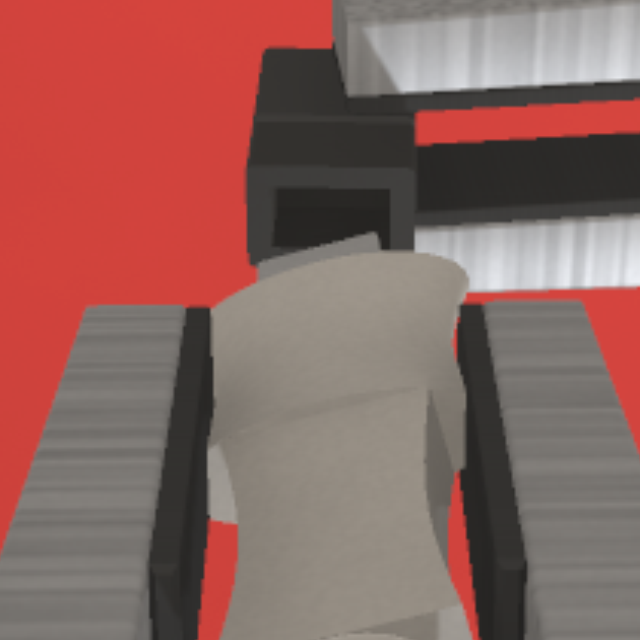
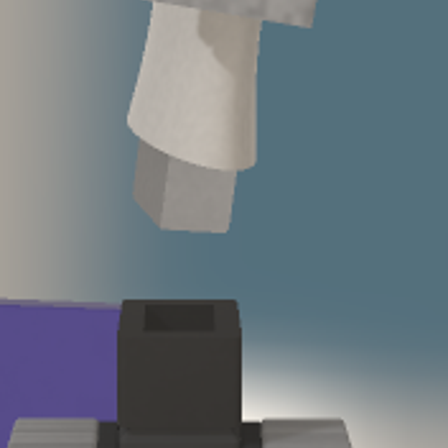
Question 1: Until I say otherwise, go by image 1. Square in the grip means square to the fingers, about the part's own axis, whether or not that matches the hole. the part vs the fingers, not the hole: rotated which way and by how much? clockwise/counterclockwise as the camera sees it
counterclockwise, 15°

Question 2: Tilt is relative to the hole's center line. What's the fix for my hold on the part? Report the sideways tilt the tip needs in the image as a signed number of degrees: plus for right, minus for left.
3°

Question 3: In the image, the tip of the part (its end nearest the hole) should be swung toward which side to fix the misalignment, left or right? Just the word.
right

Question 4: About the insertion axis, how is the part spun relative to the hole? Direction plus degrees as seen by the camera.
CCW 15°

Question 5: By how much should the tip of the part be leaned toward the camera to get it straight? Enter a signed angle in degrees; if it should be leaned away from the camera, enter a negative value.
8°

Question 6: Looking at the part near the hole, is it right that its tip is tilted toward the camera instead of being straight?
No
